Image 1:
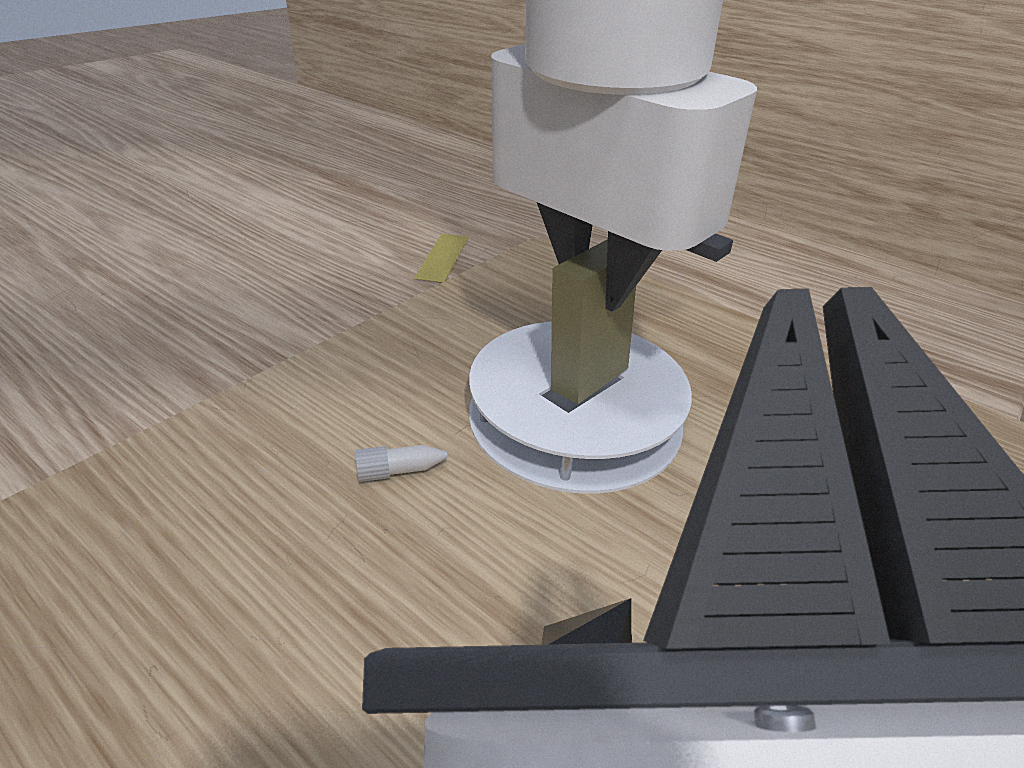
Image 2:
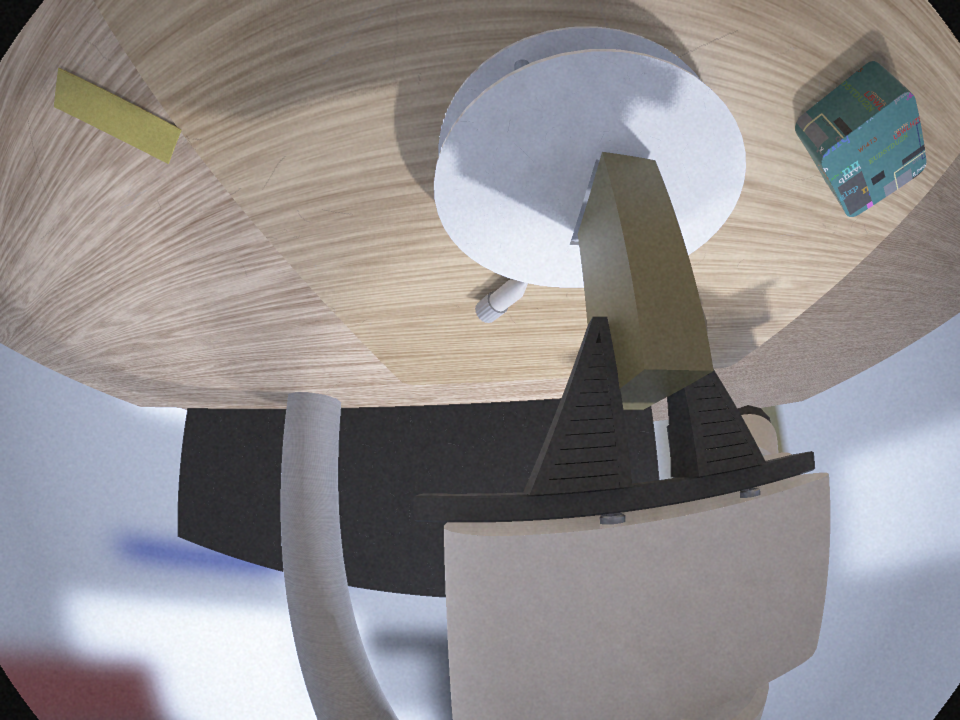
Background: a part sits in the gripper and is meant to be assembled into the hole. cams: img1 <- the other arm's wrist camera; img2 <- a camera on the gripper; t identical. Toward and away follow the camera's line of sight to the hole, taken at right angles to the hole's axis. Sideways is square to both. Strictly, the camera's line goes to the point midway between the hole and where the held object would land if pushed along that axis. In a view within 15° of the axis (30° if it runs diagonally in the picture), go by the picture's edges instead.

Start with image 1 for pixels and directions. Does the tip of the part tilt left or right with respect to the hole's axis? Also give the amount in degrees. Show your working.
Tip at (590, 378)
50 mm back along its center line: (595, 288)
If it were straight, that would be at (602, 289)
The difference has a component of 7.2 px left
At about 2.24 px/mm, that's 7.2 / 2.24 = 3.2 mm
Its rear end leans asin(3.2 / 50) = 4° that way, so its tip points right
=> Right, 4°
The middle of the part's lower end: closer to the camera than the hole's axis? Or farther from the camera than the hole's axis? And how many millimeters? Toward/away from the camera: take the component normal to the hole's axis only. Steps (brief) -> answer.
Image 1: tip at (590, 378), hole at (582, 385)
Image 2: tip at (613, 200), hole at (607, 209)
Let g be the gap along the axis, d the offset away from image 1's camera, and s the offset to the right in image 1
s ≈ 3.3 mm
In image 1 it looks 3.8 mm out along the axis: 0.8 g + 0.6 d = 3.8
In image 2 it looks -2.5 mm out along the axis: 0.74 g - 0.67 d - 0.09 s = -2.5
Solving: g = 1.2 mm, d = 4.7 mm
=> Farther, 4.7 mm
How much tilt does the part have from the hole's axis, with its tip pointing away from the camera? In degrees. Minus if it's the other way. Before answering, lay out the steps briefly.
If it were straight, the part would be seen about 54° from end-on
It's seen about 54° from end-on
Its rear end leans 54 - 54 = 0°
=> 0
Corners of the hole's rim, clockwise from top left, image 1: (538, 393), (595, 360), (624, 377), (568, 413)
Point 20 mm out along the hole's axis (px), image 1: (586, 351)
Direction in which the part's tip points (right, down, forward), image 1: [0.02, 0.80, 0.59]
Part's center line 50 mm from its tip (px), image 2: (638, 338)
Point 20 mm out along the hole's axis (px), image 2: (620, 253)
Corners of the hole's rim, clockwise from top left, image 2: (595, 159), (653, 167), (615, 247), (569, 244)
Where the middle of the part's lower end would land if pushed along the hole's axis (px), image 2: (612, 197)
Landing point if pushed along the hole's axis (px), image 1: (589, 380)
